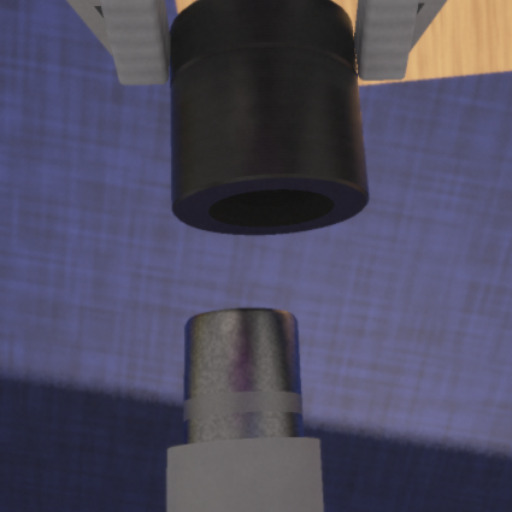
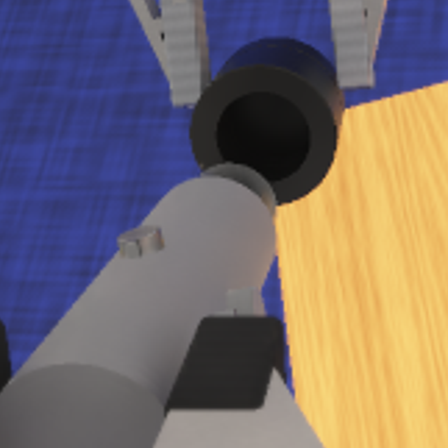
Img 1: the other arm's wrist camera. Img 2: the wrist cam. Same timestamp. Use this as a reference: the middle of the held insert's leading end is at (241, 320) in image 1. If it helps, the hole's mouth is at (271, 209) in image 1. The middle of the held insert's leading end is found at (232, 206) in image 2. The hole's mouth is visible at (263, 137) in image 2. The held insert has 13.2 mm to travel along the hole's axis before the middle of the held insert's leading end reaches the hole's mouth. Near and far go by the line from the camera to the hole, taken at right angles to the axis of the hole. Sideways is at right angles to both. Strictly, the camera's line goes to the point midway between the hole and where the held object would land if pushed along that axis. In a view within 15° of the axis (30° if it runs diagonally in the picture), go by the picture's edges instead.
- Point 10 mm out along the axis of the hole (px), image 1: (275, 283)
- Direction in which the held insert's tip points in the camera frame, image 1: [-0.07, -0.92, 0.38]
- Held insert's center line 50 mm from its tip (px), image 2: (160, 326)
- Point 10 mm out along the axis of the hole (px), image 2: (255, 154)
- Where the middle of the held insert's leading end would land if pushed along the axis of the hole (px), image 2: (243, 181)
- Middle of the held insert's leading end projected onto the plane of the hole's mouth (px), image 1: (237, 227)
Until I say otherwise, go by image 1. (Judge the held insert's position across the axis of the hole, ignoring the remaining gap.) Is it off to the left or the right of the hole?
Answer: left
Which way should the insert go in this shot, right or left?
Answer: It should go right.
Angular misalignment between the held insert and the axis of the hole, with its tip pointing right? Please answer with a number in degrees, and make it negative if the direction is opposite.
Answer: 1
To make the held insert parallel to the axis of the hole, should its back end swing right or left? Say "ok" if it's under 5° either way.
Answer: ok
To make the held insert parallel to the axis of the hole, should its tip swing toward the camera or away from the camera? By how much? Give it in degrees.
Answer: Toward, 3°
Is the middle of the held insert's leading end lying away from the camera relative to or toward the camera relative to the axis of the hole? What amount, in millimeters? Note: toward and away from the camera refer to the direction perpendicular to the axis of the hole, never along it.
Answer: Away, 7.7 mm
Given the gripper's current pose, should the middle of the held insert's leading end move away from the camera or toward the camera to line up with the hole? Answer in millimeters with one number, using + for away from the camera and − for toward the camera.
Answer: -7.7
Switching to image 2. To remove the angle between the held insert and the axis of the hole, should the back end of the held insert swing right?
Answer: Yes
